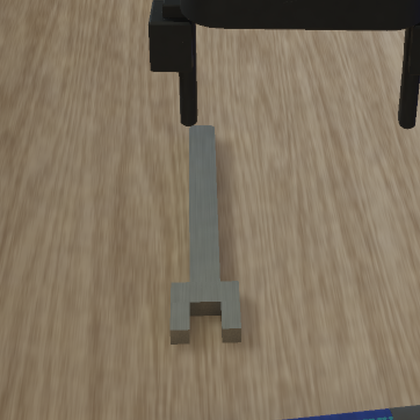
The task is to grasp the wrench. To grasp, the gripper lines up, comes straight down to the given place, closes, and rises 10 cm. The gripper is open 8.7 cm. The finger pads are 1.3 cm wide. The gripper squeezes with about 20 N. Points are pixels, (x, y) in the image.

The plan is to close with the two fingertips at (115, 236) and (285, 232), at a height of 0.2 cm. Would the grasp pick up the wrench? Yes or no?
Yes
